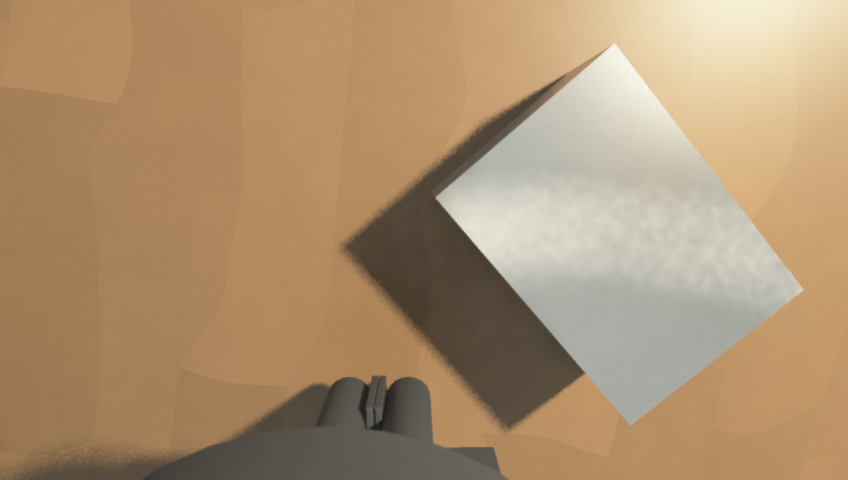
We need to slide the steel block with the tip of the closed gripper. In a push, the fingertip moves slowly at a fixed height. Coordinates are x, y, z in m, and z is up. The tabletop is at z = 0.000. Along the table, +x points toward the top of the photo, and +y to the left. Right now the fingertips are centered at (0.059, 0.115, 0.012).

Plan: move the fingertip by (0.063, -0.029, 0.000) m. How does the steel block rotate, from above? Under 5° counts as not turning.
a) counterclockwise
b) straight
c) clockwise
c
